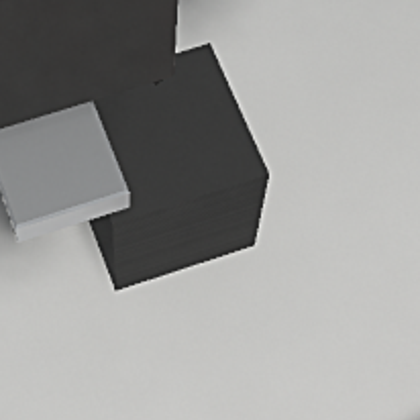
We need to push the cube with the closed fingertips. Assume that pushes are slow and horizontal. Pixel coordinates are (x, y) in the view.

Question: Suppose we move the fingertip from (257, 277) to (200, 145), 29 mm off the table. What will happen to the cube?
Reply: It slides, and turns counterclockwise by about 25° (seen from above).
